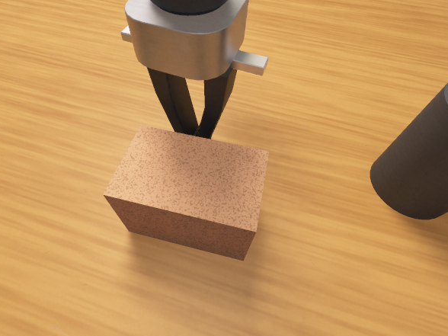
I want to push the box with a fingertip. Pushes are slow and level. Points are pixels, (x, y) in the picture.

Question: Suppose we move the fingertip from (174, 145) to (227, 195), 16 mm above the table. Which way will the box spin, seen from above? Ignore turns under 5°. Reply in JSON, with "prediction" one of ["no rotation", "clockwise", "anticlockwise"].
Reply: {"prediction": "clockwise"}
